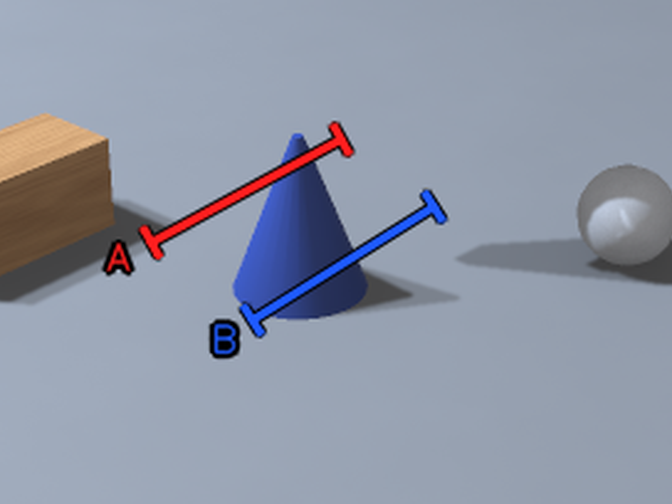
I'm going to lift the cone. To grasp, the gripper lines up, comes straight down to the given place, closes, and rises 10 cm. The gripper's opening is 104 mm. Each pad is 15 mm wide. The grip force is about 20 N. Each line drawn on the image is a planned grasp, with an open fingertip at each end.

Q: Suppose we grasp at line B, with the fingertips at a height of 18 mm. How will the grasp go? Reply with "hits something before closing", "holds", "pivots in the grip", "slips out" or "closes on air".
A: slips out
